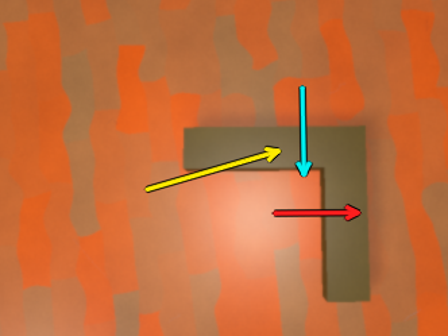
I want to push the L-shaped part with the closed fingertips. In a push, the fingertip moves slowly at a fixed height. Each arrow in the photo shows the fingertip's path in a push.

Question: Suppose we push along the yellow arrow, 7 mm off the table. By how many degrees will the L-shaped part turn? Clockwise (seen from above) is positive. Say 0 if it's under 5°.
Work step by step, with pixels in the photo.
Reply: The push goes from [147, 189] to [278, 151].
In the photo, it goes mostly right.
The center of mass is at [302, 184].
The push's line passes above the center of mass.
Pushing right, above the center of mass, turns it clockwise.
Answer: 22
